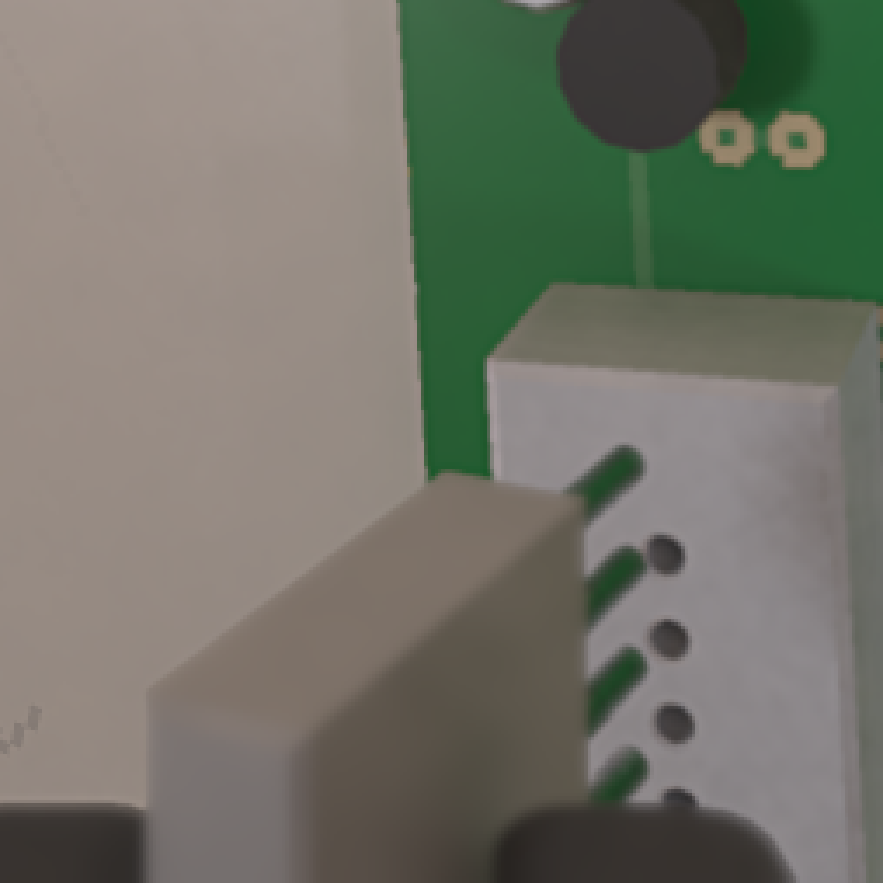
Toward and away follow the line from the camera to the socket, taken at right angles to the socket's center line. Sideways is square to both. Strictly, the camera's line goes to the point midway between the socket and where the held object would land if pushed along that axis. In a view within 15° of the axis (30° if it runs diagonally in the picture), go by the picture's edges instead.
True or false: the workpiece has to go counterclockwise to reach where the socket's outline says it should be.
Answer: True.
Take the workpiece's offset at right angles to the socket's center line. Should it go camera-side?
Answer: No.
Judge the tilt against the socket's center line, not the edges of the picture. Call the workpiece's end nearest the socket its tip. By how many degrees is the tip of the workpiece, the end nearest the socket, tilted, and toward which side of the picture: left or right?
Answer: 8° to the right
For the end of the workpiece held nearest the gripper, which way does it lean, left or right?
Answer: left
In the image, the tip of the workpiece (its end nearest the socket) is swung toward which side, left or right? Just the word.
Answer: right
